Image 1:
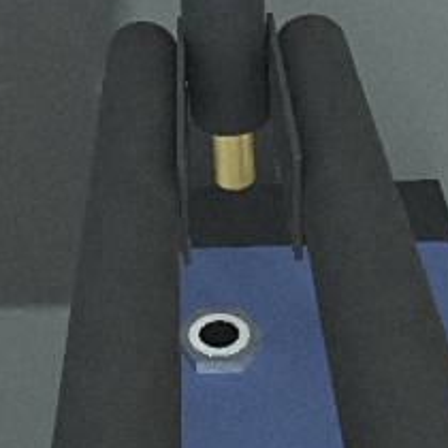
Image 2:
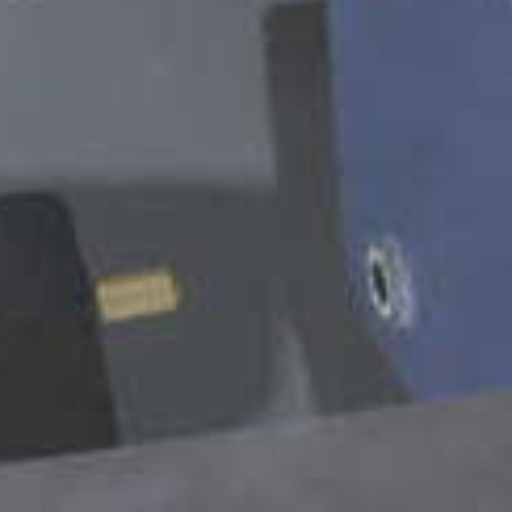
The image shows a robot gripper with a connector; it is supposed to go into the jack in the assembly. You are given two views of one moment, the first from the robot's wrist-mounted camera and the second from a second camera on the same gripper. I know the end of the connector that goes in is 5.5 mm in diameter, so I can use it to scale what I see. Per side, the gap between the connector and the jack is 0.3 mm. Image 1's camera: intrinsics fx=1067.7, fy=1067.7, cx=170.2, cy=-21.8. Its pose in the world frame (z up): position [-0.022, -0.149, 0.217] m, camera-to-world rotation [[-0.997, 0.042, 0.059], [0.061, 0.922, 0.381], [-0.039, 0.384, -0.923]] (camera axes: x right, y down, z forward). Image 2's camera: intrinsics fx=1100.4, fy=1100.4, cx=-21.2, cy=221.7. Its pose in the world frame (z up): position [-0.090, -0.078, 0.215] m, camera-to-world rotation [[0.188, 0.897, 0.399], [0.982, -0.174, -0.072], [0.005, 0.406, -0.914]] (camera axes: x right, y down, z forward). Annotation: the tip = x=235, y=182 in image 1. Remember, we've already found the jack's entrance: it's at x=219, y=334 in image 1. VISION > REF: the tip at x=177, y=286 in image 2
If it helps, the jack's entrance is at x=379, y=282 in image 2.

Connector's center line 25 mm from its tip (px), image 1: x=224, y=23
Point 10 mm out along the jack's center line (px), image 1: x=216, y=279
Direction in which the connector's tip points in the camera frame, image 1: [0.09, 0.92, 0.39]
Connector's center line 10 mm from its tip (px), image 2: x=100, y=301
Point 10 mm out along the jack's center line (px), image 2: x=301, y=295
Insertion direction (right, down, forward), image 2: [0.98, -0.17, -0.07]
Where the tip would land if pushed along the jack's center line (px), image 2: x=374, y=252
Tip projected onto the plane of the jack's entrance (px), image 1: x=242, y=325

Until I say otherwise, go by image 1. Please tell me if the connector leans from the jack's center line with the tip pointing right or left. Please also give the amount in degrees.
Right, 1°

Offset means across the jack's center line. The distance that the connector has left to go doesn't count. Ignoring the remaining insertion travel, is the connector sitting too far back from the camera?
Yes.

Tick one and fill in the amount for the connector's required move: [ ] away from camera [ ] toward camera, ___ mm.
Toward camera, 2 mm
